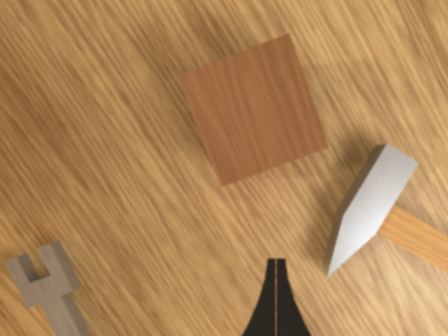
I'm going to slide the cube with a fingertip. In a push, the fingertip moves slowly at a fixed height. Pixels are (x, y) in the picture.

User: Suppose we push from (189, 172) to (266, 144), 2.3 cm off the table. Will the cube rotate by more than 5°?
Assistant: Yes.
